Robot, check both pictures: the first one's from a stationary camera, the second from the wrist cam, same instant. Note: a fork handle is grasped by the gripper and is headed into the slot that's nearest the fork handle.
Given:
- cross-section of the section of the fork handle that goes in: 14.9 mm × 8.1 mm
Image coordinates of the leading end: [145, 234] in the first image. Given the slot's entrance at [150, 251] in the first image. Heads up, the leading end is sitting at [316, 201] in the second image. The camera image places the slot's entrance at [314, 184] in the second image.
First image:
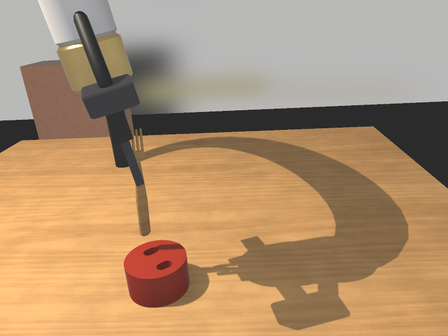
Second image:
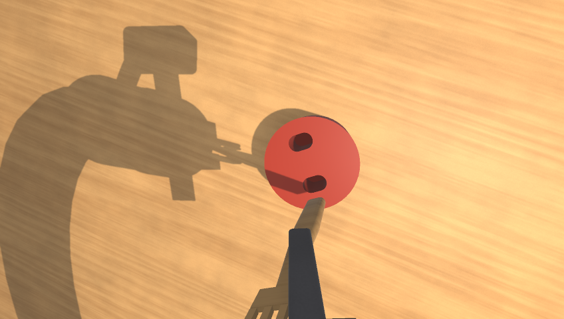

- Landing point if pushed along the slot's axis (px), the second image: [318, 192]
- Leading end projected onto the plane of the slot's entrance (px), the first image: [147, 248]
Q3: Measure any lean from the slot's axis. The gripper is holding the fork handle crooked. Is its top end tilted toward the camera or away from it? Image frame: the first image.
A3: toward
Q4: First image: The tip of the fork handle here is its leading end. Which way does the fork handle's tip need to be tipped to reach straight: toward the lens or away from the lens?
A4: Toward the lens, by 5.3°.
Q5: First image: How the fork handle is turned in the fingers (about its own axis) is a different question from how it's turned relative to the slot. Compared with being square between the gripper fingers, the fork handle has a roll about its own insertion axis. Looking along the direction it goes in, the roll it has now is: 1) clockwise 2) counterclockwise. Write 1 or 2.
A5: 2
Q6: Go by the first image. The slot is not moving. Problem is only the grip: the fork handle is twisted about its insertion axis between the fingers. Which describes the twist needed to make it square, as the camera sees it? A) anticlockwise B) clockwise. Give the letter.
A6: B
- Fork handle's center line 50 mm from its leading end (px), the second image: [308, 223]
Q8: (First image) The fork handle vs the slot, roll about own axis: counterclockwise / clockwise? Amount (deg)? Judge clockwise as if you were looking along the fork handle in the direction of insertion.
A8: Clockwise, 1.7°
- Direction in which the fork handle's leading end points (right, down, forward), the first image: [-0.01, 0.89, 0.46]
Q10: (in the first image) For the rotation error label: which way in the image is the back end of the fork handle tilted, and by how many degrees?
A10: Right, 2.3°
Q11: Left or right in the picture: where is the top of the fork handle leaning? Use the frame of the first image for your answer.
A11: Right
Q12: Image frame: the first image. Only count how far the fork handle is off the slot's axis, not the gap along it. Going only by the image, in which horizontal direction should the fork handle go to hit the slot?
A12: Rightward
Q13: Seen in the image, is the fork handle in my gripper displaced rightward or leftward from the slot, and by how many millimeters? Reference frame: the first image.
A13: Leftward, 3 mm
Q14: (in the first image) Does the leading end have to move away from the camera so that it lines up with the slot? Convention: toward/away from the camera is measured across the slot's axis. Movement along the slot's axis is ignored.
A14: No
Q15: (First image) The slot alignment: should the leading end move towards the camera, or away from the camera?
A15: Towards
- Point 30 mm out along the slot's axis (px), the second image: [311, 195]
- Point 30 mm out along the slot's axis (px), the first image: [147, 232]
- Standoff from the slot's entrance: 23 mm
